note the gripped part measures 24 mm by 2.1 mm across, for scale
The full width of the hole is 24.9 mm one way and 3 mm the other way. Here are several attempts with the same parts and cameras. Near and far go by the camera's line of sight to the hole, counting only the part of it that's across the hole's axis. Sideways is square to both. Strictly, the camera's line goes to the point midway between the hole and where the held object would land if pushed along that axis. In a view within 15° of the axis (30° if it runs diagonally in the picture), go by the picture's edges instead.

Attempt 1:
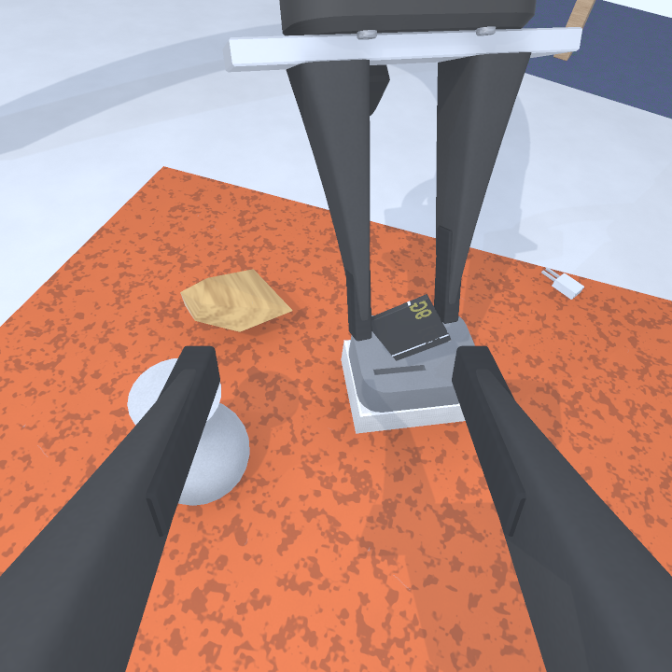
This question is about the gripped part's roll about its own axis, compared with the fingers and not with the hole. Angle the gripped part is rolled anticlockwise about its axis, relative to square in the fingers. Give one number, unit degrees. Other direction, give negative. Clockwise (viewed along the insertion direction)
-10

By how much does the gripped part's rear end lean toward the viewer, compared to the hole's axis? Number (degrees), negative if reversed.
18

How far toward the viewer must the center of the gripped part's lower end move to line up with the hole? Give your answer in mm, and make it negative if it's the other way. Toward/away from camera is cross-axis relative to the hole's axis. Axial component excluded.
-7.3
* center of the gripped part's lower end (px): (422,349)
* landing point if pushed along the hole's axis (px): (408,386)

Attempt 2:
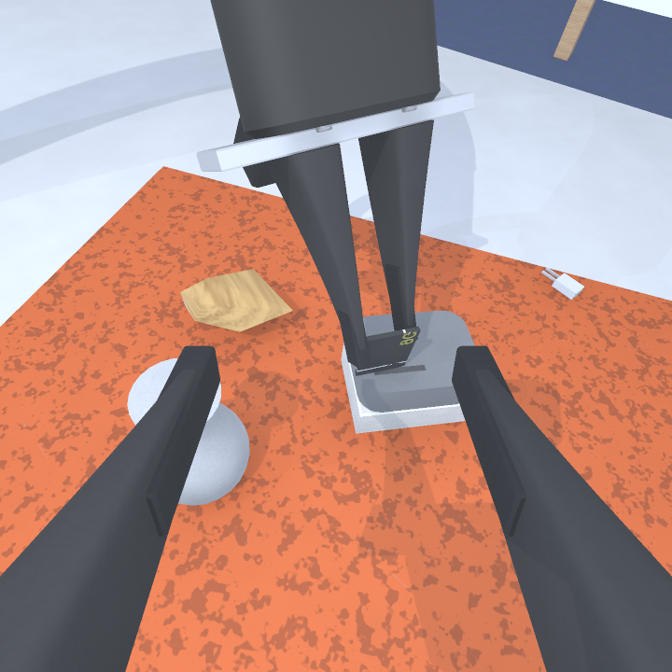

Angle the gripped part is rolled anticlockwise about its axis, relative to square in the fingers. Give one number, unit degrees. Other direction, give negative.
-17

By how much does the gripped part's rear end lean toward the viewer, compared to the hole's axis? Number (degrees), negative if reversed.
5

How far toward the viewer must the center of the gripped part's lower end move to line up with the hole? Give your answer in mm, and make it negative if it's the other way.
-3.9
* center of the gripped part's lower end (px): (379,369)
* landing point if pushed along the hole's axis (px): (379,369)

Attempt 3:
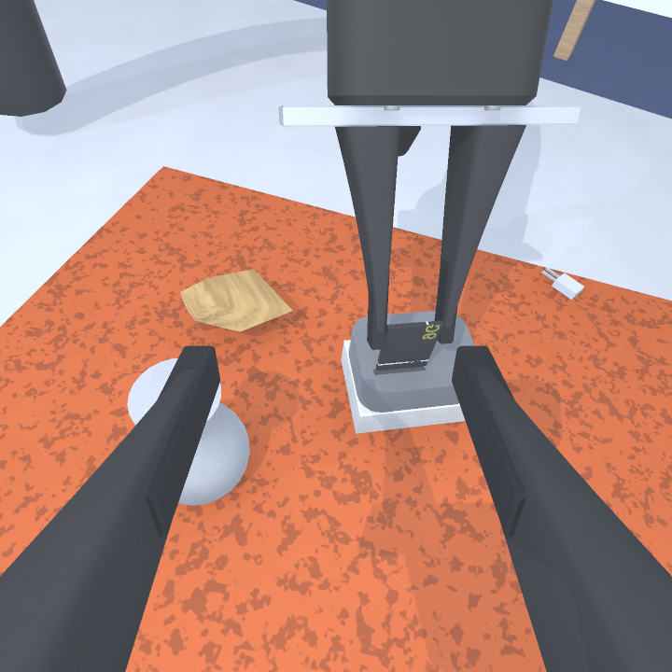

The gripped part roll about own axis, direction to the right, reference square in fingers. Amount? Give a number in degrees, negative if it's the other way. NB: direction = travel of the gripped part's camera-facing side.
0

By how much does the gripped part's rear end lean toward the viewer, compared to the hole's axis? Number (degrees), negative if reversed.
0

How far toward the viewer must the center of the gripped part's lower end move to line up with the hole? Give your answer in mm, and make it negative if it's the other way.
0.0
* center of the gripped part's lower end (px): (400,366)
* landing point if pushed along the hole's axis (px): (400,369)

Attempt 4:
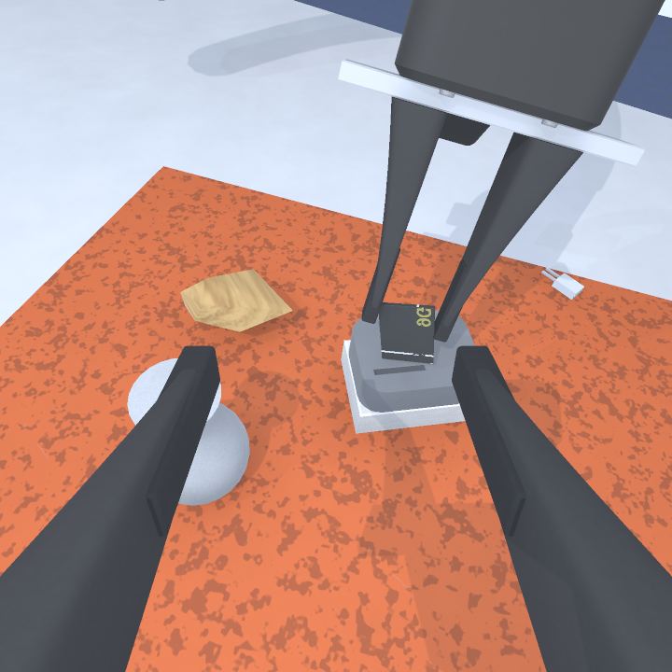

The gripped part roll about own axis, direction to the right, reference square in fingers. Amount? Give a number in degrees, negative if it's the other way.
-10

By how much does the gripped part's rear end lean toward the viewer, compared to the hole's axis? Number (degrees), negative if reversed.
-9

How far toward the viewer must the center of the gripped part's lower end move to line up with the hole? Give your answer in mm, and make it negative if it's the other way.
3.8
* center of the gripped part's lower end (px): (407,360)
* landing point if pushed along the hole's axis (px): (405,364)

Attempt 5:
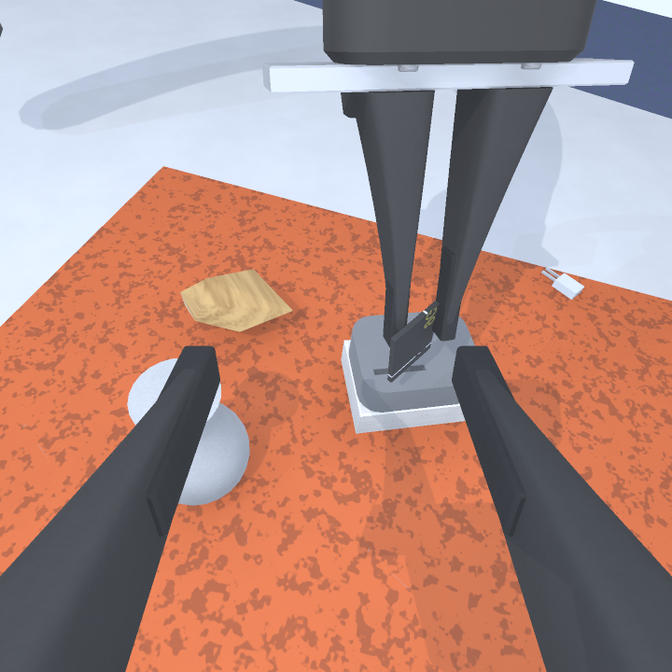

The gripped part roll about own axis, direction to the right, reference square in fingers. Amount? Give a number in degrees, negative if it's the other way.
30

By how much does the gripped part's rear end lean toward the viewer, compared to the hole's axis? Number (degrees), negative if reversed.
6

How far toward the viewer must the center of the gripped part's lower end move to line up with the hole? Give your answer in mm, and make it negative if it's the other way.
-10.4
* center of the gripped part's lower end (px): (409,364)
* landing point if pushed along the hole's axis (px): (399,388)

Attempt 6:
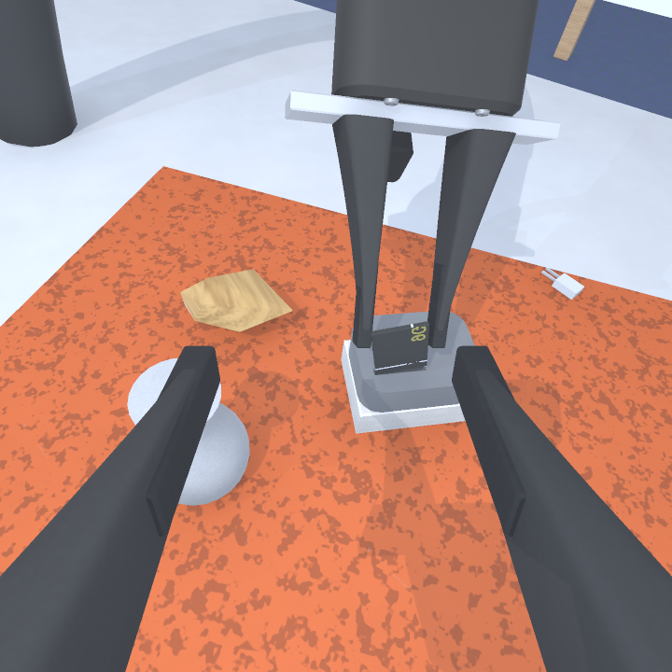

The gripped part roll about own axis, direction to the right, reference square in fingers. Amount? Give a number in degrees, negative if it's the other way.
0

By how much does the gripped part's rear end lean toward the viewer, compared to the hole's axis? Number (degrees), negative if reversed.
5

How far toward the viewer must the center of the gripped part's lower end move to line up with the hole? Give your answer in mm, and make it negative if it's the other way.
-1.9
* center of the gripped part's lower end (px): (400,368)
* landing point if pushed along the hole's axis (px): (399,372)
